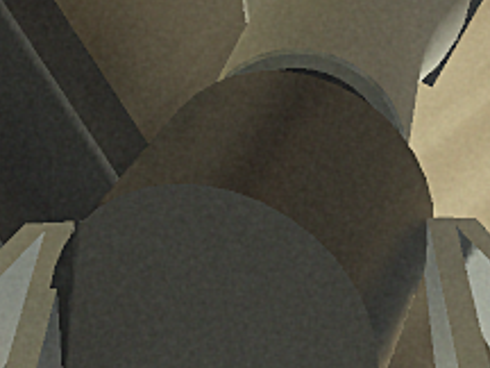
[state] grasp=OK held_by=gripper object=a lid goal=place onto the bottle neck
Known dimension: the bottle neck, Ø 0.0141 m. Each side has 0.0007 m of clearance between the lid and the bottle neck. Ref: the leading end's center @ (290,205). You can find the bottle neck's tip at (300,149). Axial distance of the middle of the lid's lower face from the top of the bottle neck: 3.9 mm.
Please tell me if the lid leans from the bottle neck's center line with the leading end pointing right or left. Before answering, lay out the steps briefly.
Leading end at (290,205)
10 mm back along its center line: (241,285)
If it were straight, that would be at (265,281)
The difference has a component of 21.4 px left
At about 17.31 px/mm, that's 21.4 / 17.31 = 1.2 mm
Its back end leans asin(1.2 / 10) = 7° that way, so its leading end points right
So: right
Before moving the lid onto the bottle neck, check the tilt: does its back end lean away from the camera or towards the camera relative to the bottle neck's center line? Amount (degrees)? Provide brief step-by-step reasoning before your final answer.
Leading end at (290,205)
10 mm back along its center line: (241,285)
If it were straight, that would be at (265,281)
The difference has a component of 12.6 px away from the camera
At about 15.31 px/mm, that's 12.6 / 15.31 = 0.8 mm
Its back end leans asin(0.8 / 10) = 5° that way, so its leading end points towards the camera
So: 5° away
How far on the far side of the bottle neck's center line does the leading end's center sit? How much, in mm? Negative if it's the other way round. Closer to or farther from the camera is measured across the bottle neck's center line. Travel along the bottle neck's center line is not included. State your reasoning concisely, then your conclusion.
Leading end at (290,205), bottle neck at (300,149)
Gap along the axis ≈ 3.9 mm
Pushed straight on, it lands at (298,179)
Its miss has a component of 28.6 px away from the camera
Scale that way ≈ 13.67 px/mm
Offset = 28.6 / 13.67 = 2.1 mm
So: 2.1
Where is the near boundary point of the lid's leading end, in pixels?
(330,79)
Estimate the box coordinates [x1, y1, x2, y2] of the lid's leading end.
[153, 69, 434, 333]
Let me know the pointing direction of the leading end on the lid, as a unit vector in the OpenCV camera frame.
[0.28, -0.31, 0.91]
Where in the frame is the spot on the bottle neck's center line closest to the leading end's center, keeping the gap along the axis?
(291,174)
